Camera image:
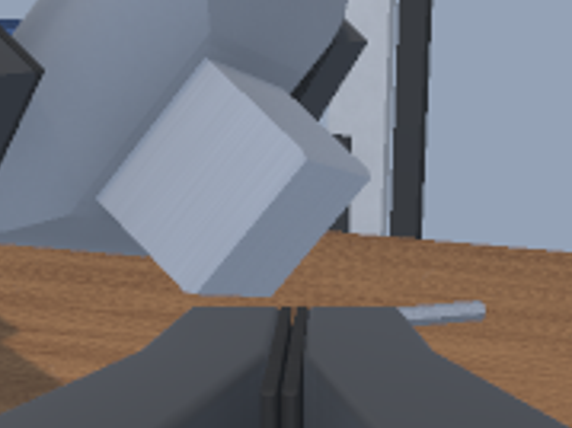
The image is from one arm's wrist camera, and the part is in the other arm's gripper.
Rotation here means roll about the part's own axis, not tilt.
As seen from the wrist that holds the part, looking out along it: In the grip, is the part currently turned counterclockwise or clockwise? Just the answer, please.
counterclockwise

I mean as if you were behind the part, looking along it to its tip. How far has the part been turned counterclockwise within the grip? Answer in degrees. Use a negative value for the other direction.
18
